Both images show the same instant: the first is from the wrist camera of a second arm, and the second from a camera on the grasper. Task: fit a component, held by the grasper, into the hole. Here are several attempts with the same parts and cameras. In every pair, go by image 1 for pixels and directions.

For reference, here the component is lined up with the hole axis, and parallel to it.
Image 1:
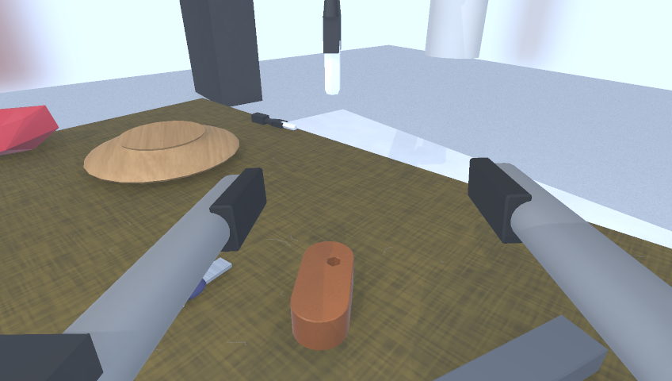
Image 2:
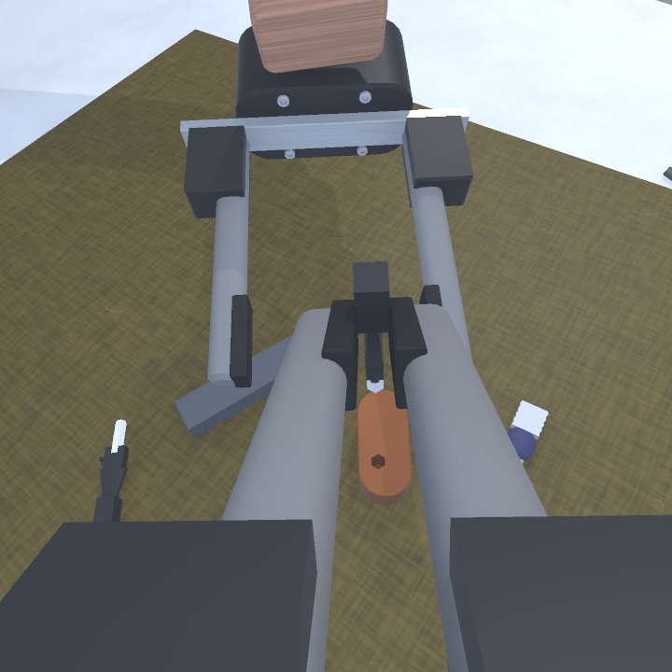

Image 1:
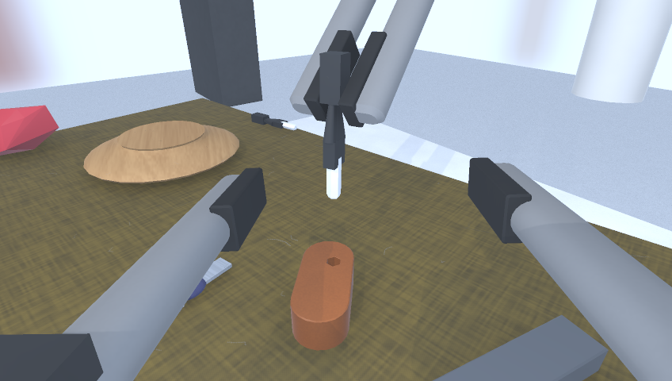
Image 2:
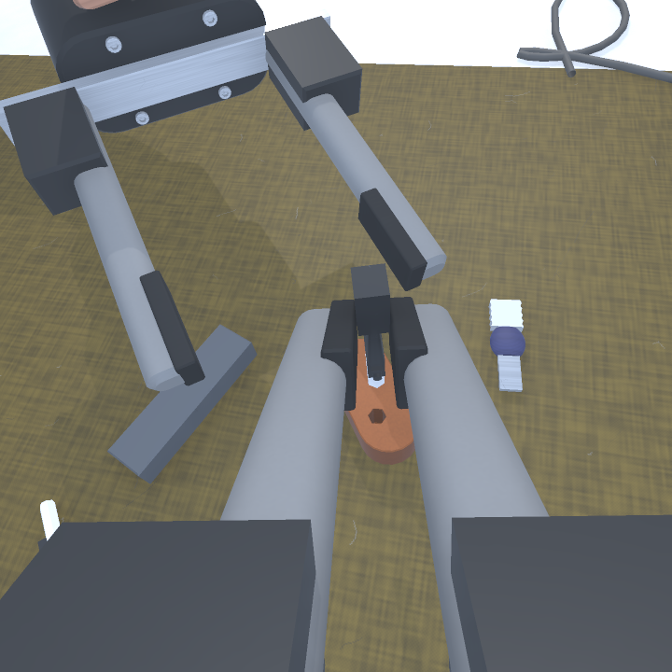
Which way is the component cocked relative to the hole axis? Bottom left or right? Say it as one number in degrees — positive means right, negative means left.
-1
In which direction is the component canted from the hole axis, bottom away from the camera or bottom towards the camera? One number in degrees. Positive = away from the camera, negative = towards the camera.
-2
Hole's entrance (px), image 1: (333,261)
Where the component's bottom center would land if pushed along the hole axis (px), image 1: (334,259)
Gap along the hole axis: 2.93 cm

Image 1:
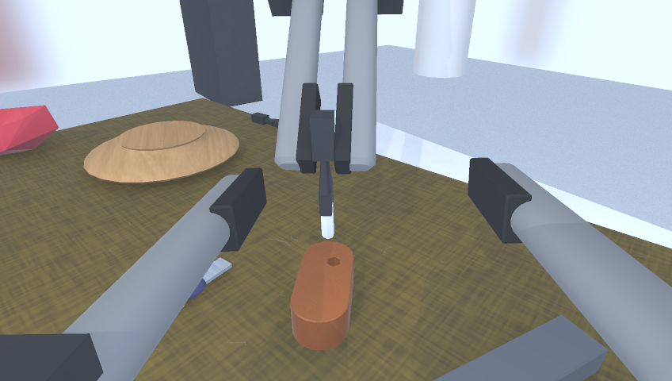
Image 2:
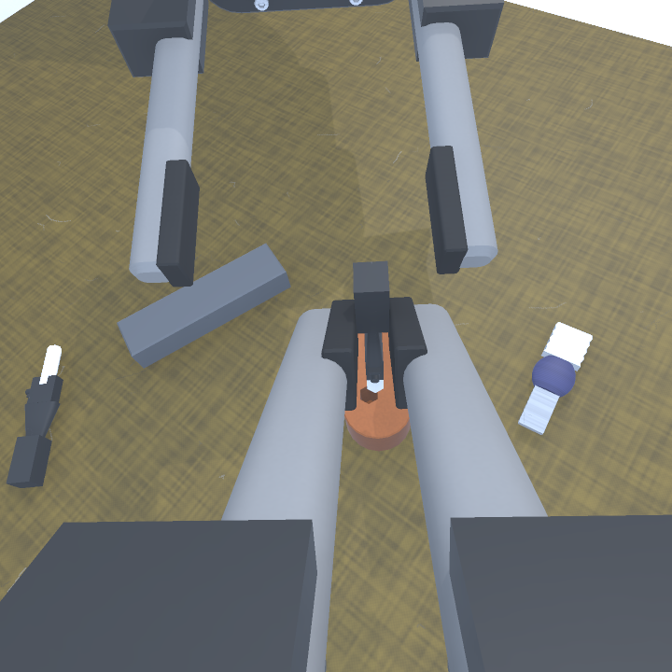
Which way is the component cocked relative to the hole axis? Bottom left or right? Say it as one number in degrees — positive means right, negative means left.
2
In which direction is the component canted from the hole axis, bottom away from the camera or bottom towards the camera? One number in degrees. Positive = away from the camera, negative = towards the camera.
3
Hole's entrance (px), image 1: (333,261)
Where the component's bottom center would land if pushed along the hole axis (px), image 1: (328,257)
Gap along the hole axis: 1.09 cm

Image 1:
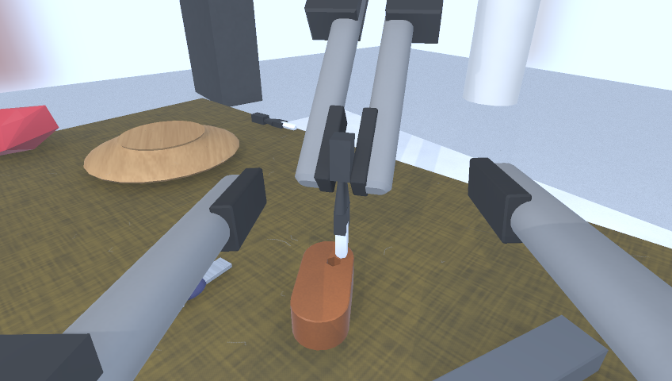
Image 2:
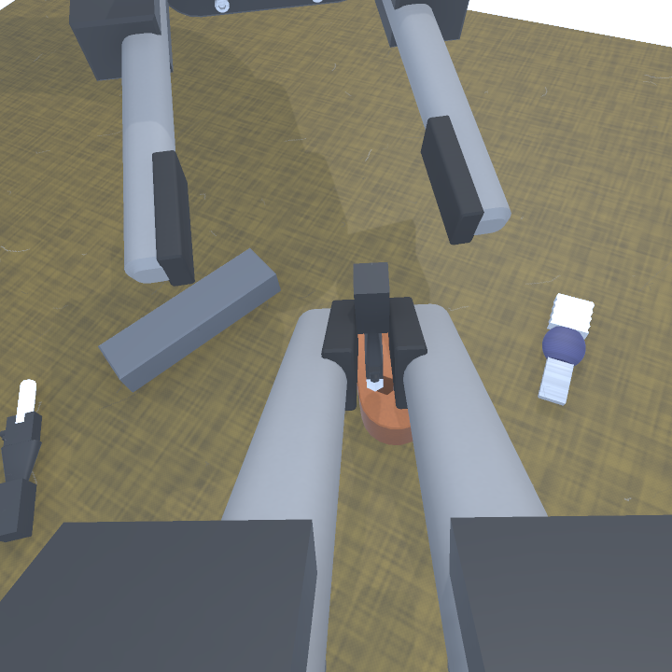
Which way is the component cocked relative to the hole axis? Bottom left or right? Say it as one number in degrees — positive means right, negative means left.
0
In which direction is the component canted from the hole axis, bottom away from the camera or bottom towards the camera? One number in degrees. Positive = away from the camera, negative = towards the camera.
0
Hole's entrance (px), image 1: (333,261)
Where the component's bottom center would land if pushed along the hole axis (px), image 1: (341,260)
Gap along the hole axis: 0.26 cm

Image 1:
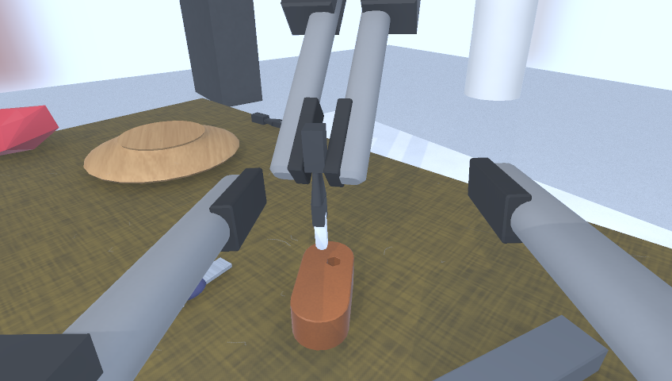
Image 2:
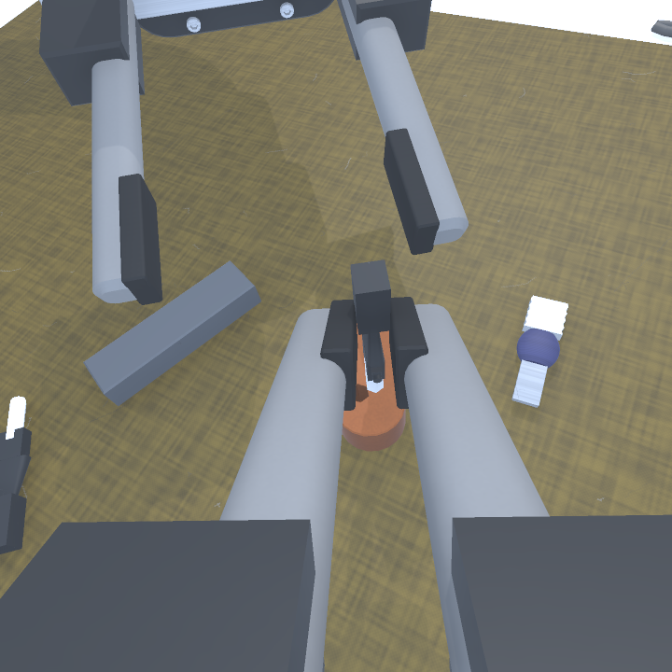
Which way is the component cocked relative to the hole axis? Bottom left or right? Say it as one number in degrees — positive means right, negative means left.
2
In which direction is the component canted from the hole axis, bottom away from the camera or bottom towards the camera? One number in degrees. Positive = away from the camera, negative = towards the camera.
0
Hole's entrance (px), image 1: (333,261)
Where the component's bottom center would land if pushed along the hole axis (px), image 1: (322,258)
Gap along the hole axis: 0.56 cm

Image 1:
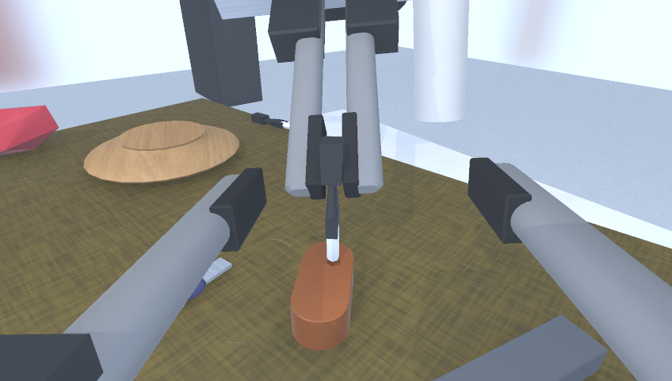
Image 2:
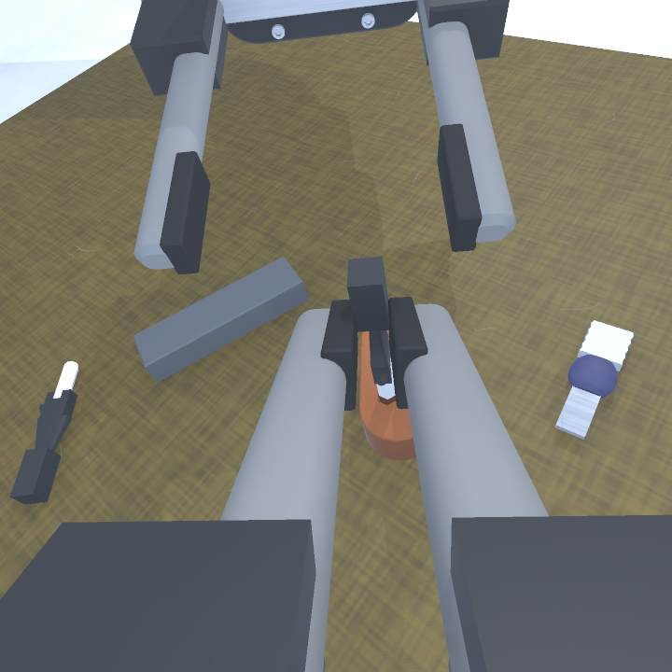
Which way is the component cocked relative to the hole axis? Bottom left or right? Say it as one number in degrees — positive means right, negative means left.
0
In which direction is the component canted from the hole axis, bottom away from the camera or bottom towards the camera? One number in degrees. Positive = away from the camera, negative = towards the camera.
0
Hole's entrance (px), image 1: (333,261)
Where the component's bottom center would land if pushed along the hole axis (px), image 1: (333,261)
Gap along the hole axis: 0.13 cm
